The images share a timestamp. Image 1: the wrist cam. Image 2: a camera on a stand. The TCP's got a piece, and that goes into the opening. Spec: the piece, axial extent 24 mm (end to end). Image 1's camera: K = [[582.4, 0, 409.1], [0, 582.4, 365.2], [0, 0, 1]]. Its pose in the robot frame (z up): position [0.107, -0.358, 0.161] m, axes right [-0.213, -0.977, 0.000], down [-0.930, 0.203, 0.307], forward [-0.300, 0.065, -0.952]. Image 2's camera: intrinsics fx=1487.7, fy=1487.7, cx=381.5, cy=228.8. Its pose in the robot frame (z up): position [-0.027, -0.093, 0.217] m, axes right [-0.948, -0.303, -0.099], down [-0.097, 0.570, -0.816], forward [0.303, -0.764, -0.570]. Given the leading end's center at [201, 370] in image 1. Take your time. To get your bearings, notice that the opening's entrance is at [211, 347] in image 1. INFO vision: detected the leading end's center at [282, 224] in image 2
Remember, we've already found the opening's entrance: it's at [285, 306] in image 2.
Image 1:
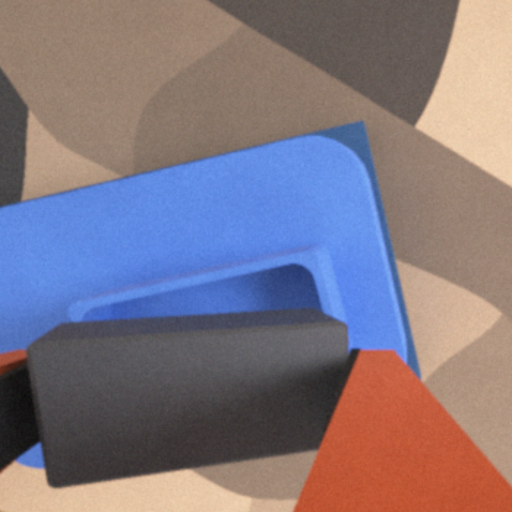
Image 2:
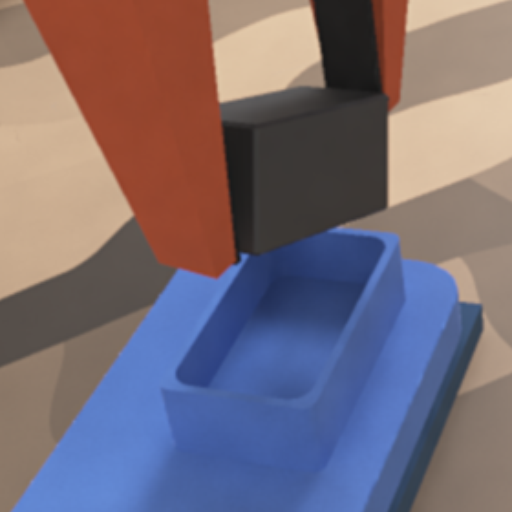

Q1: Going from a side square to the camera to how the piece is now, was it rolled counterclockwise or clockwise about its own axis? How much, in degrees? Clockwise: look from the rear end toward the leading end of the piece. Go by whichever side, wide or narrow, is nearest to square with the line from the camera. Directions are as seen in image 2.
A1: 35° clockwise

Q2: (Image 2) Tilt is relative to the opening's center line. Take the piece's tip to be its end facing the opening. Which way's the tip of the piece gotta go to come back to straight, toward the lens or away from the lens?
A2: Away

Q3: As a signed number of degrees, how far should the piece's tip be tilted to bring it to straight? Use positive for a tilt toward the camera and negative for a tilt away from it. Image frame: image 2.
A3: -21°

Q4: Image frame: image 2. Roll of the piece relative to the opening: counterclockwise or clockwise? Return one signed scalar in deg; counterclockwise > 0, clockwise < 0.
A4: -12

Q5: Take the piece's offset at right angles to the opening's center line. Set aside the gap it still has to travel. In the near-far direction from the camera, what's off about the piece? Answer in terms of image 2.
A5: It's too far from the camera.

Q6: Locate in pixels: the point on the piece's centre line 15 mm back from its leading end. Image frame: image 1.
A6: [205, 387]

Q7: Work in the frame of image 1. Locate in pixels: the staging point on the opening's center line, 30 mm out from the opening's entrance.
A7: [156, 394]

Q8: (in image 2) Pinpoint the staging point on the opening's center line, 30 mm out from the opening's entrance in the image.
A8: [264, 182]

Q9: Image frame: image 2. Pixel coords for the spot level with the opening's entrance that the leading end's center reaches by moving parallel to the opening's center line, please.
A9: [293, 295]

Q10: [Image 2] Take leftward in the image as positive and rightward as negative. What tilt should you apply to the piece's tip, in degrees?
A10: -9°

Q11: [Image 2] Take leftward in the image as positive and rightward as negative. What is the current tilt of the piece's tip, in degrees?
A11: 9°

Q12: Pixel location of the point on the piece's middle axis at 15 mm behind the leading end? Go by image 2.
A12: [281, 149]

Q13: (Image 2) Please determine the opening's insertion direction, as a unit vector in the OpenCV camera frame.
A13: [0.10, 0.82, 0.57]

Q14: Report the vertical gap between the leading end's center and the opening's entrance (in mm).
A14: 17.6

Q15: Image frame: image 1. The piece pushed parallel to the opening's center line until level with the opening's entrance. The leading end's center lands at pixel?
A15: [228, 345]

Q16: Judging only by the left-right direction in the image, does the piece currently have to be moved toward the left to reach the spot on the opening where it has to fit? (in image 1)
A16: Yes

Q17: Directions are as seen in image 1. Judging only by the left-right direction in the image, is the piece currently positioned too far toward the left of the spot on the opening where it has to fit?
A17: No
